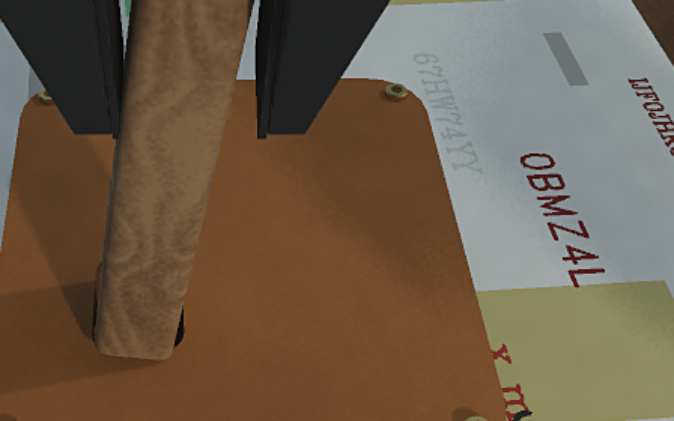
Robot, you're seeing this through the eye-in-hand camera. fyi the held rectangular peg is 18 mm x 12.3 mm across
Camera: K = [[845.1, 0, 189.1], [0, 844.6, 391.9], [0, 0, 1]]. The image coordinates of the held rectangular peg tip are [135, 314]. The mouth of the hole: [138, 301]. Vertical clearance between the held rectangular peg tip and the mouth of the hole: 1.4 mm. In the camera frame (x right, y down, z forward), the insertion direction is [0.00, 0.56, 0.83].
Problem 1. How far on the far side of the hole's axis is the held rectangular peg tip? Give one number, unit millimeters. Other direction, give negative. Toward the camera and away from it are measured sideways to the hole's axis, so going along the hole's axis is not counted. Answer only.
-3.7
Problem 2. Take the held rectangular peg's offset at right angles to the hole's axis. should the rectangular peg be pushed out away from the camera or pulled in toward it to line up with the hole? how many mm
pushed out away from the camera, 3.7 mm
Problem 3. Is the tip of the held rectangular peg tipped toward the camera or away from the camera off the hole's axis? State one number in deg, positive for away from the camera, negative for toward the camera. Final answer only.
-2
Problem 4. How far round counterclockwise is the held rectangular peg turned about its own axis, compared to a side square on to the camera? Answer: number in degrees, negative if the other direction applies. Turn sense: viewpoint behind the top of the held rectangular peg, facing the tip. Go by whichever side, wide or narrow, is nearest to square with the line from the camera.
5
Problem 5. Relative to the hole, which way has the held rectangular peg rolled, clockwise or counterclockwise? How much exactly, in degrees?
1° clockwise
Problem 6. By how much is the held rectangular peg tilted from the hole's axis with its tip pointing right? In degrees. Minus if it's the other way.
-10
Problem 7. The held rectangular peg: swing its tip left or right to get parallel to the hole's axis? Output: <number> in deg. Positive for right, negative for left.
10
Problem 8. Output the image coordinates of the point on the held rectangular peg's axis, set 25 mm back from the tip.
[155, 194]
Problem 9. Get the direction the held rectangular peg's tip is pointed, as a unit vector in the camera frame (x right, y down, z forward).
[-0.16, 0.58, 0.80]
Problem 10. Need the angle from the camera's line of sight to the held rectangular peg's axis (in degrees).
42
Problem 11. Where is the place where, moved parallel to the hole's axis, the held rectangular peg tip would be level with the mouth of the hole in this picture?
[135, 319]
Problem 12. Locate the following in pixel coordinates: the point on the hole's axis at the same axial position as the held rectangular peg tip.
[138, 296]
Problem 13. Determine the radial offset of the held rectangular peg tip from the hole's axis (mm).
3.8
